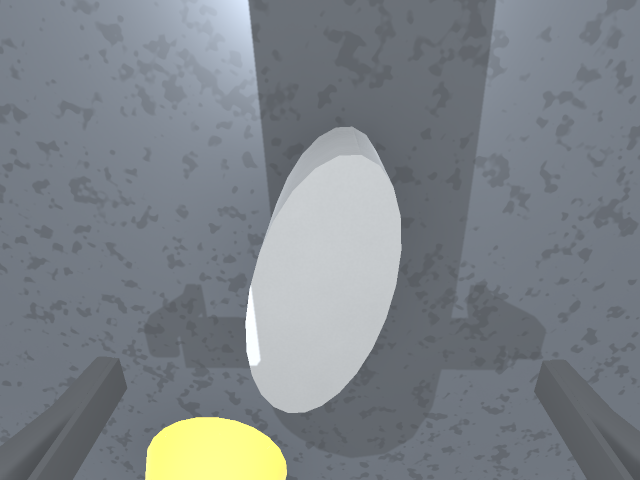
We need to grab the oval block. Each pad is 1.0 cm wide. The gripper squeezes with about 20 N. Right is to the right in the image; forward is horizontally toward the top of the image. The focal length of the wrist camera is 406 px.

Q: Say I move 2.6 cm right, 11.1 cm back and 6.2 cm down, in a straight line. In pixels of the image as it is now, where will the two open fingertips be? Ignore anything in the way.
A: (275, 454) and (482, 457)

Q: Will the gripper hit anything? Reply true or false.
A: true

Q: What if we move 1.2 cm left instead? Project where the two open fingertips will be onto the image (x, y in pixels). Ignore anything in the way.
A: (77, 370) and (490, 373)

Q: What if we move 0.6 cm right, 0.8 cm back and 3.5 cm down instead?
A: (193, 317) and (501, 318)

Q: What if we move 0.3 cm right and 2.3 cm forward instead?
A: (116, 294) and (575, 295)

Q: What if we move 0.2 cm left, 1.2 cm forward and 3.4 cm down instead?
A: (159, 266) and (487, 267)
